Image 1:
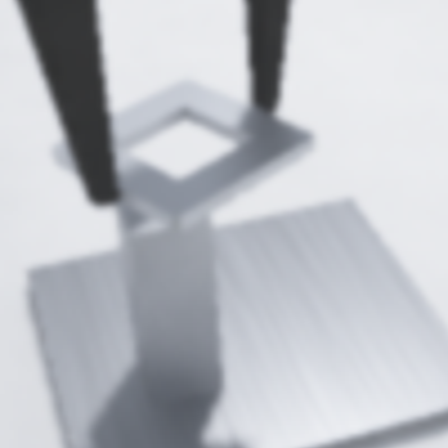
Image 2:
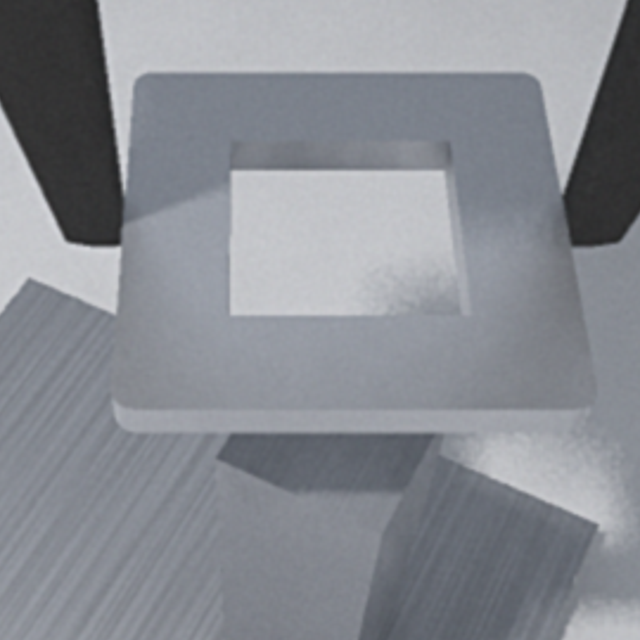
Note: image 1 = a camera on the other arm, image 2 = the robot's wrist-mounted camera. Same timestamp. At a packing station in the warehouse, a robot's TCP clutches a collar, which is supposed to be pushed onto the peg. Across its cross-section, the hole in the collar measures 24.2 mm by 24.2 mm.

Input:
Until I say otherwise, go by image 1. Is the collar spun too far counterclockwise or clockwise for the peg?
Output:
Counterclockwise

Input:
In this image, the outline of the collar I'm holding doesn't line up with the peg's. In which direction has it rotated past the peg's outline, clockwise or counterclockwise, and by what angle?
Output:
Counterclockwise, 28°.

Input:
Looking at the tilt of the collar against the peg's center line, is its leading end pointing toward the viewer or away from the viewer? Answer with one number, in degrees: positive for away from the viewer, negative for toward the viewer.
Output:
0

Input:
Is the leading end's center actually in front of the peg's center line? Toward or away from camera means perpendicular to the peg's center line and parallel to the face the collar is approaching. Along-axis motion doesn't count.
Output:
yes

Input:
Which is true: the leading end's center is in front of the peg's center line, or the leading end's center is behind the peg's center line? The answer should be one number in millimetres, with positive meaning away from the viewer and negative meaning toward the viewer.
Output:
-7.7
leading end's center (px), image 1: (183,155)
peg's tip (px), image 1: (160,204)
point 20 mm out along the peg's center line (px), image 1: (153,138)
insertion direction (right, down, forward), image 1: [0.05, 0.76, 0.64]
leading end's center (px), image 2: (341,252)
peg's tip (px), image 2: (337,426)
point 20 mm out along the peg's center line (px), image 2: (350,320)
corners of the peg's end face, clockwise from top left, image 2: (297,328), (455,395), (382,534), (215,458)
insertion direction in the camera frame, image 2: [0.00, 0.49, 0.87]
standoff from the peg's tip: 18.8 mm
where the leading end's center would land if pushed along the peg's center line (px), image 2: (330,355)
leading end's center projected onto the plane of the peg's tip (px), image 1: (189,218)
